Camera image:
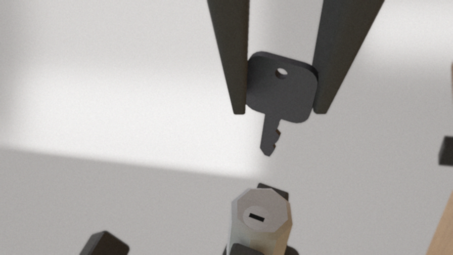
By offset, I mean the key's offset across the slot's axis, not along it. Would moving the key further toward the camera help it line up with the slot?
No
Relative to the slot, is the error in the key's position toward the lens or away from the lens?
Toward the lens
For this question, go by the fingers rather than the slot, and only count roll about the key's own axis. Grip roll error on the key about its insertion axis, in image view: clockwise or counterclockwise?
clockwise
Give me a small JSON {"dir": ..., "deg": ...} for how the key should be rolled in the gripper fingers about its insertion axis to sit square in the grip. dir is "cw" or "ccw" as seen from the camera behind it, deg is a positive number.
{"dir": "ccw", "deg": 22}
